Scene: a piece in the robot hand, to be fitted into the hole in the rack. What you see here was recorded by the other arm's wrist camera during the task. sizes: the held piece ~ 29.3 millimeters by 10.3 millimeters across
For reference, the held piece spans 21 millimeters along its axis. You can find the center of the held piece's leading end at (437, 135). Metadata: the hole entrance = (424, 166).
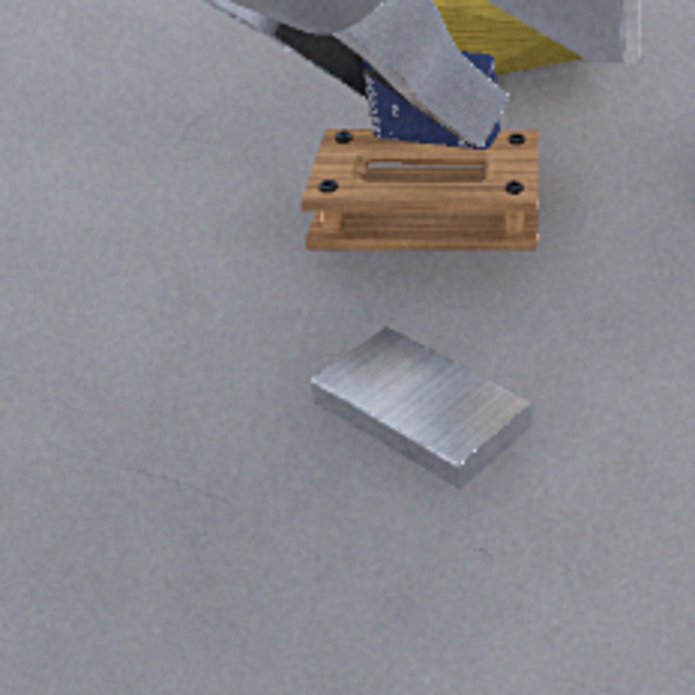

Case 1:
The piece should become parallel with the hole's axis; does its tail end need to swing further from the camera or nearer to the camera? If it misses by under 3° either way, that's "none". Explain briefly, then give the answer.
If it were straight, the piece would be seen about 61° from end-on
It's seen about 60° from end-on
Its tail end leans 61 - 60 = 1° nearer to the camera, so its lower end points further from the camera
Final answer: none
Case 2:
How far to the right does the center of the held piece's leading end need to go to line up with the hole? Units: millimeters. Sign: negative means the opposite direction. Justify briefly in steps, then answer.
Lower end at (437, 135), hole at (424, 166)
Gap along the axis ≈ 11.3 mm
Pushed straight in, it lands at (439, 175)
Its miss has a component of 14.1 px to the right
Scale that way ≈ 4.15 px/mm
Offset = 14.1 / 4.15 = 3.4 mm
Final answer: -3.4
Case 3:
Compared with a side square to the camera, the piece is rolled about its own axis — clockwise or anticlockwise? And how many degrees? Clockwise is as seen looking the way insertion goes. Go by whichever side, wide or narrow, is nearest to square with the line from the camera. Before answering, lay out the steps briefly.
Across its lower end, its midline runs from (382, 129) to (492, 141)
Square to the camera, that would run from (377, 141) to (495, 128)
So it's rolled about 24° clockwise
Final answer: 24° clockwise
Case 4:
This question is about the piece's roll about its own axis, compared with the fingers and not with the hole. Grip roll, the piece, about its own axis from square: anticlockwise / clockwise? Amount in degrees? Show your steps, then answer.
Across its lower end, its midline runs from (382, 129) to (492, 141)
Square in the fingers, that would run from (397, 117) to (478, 153)
So it's rolled about 26° anticlockwise
Final answer: 26° anticlockwise
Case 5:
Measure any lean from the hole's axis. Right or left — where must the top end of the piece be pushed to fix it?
It must be pushed to the right.
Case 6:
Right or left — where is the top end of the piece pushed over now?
It is pushed over to the left.
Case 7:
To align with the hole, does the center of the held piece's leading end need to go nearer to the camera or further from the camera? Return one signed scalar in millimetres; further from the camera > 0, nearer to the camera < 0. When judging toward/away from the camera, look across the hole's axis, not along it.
4.8
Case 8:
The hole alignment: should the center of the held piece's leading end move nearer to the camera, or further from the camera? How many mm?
4.8 mm further
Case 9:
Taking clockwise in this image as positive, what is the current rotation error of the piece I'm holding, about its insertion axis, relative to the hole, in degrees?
+16°
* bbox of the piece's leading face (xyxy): [378, 121, 495, 149]
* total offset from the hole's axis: 5.9 mm
